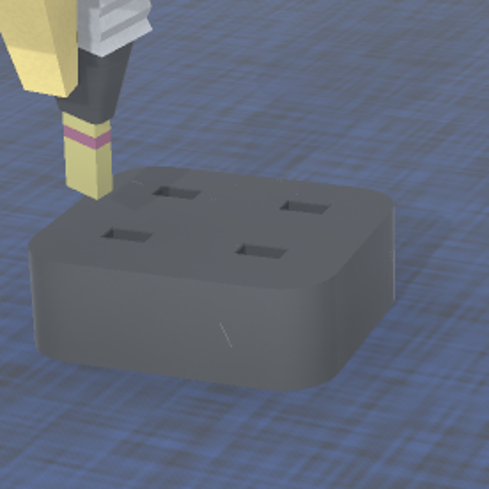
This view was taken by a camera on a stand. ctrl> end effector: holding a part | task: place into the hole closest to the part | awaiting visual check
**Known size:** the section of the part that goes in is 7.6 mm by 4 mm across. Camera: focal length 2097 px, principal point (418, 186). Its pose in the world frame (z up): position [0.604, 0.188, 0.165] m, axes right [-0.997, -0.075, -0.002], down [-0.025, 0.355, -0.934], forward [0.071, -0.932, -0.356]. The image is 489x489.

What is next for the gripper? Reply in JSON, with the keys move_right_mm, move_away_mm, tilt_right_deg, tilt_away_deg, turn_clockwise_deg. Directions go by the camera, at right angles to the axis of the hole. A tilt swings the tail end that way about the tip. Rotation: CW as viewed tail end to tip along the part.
{"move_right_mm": 6.5, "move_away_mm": -0.2, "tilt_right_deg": -1, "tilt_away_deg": 12, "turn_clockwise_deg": -18}
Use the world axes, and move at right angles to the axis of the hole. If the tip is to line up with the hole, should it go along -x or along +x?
-x
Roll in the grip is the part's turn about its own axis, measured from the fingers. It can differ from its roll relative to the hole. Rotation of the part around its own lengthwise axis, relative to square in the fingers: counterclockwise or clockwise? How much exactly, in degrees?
18° clockwise
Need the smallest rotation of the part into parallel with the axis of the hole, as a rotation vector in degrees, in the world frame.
[11, 4, 0]
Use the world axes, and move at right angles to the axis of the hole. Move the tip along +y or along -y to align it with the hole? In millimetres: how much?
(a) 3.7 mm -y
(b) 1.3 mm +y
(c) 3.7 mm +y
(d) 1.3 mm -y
d
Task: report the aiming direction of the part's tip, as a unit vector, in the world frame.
[0.06, -0.20, -0.98]
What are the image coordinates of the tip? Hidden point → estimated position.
(89, 188)
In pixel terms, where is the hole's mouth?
(128, 234)
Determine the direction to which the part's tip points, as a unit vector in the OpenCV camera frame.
[-0.05, 0.84, 0.54]
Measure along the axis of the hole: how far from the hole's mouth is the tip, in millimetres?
9.4 mm
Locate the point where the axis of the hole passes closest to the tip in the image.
(125, 186)
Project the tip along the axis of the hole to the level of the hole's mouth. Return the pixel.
(92, 236)
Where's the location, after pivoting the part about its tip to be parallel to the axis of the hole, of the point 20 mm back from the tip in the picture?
(83, 84)
